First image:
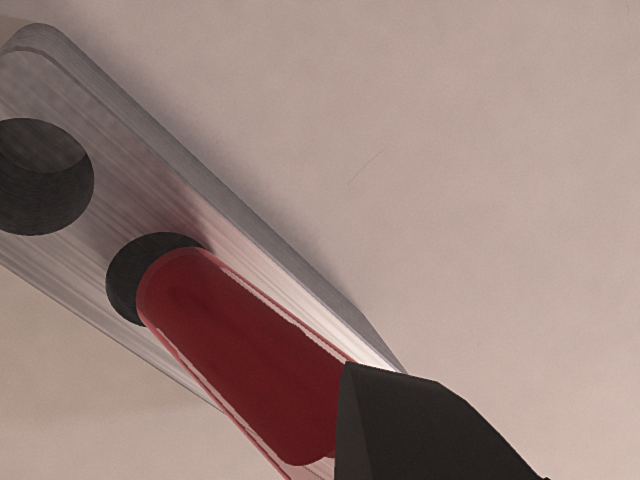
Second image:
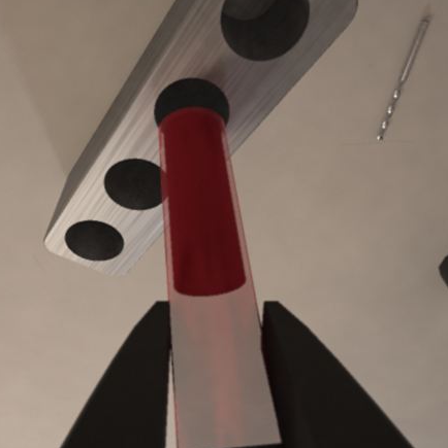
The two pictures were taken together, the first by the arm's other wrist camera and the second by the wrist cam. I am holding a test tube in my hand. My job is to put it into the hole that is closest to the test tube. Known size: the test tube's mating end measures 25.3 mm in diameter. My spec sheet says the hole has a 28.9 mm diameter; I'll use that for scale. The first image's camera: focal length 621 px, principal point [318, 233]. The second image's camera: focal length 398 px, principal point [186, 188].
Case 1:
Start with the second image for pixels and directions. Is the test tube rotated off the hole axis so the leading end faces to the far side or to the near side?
Near side
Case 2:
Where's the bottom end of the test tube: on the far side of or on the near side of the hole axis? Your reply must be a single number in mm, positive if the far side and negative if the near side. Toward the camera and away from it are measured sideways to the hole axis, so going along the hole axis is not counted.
4.4
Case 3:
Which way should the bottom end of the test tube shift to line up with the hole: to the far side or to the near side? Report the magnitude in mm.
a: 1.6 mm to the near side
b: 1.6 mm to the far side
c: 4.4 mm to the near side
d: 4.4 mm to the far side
c
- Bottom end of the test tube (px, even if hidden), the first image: [180, 290]
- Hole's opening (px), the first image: [162, 281]
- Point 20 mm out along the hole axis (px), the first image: [170, 319]
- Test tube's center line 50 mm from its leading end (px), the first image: [287, 386]
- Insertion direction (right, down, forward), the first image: [-0.32, -0.39, 0.86]
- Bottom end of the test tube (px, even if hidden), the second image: [191, 129]
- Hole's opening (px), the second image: [191, 113]
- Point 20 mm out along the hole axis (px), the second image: [192, 141]
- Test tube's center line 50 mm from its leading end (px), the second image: [205, 249]
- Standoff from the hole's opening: 3.8 mm
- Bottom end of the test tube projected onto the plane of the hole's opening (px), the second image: [191, 124]
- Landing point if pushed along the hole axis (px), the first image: [178, 283]
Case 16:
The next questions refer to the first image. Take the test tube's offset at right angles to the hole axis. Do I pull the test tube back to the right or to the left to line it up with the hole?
left
